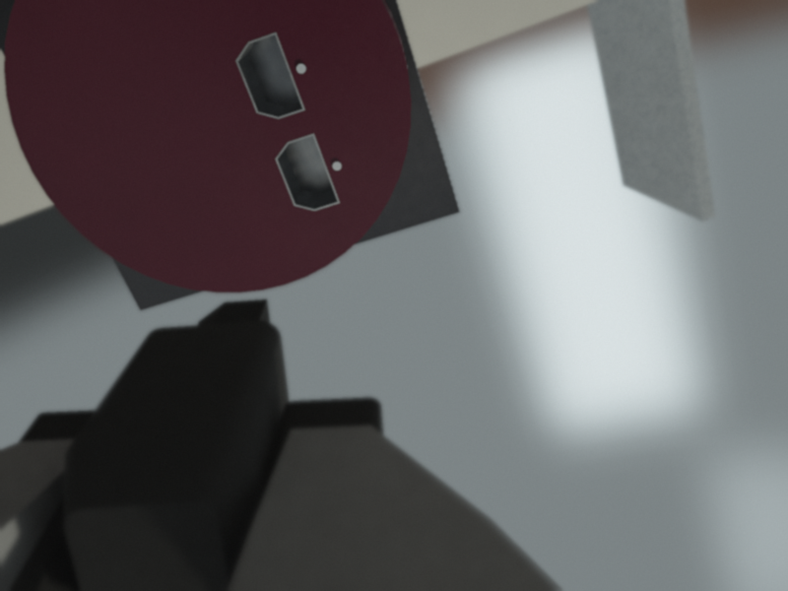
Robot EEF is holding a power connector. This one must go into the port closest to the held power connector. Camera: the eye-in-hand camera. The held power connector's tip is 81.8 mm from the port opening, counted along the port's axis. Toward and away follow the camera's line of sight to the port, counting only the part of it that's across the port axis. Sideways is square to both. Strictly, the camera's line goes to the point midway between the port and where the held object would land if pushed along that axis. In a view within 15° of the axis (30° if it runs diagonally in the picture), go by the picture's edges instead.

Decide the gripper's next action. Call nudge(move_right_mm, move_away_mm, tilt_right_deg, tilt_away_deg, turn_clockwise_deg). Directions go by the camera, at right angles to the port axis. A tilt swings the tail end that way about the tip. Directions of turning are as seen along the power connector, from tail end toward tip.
nudge(-0.1, -0.1, 0, 6, -15)

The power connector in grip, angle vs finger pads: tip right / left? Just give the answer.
left

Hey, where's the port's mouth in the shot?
(305, 175)

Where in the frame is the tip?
(240, 357)

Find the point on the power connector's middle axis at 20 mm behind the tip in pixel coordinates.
(209, 439)

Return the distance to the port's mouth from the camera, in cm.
17.1 cm

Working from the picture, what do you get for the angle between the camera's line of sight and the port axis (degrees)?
17°

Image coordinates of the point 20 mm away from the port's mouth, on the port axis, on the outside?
(295, 203)

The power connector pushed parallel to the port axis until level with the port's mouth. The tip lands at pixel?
(306, 176)

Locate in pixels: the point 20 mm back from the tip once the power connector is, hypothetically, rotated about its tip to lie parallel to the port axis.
(204, 454)
